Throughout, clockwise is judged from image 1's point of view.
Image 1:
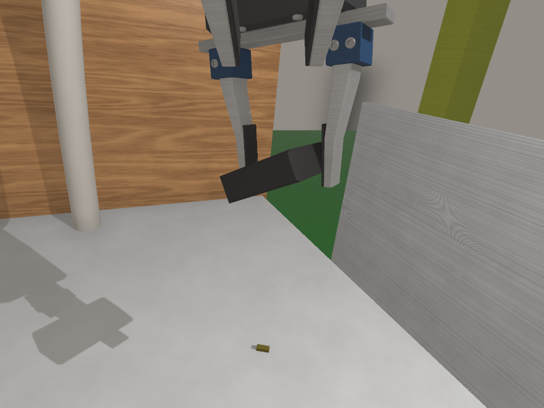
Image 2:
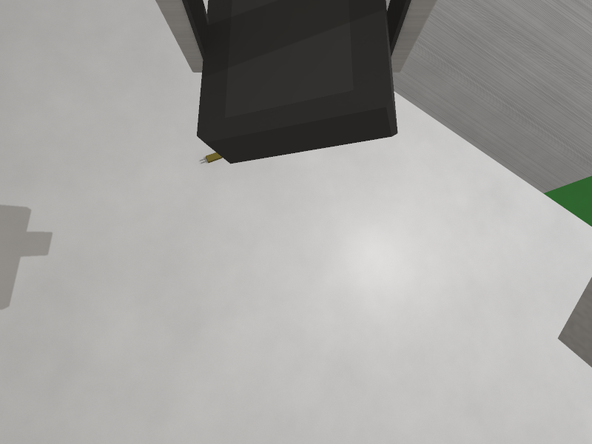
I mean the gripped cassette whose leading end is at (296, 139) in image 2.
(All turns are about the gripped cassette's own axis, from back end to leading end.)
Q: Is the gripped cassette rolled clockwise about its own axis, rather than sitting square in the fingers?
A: no
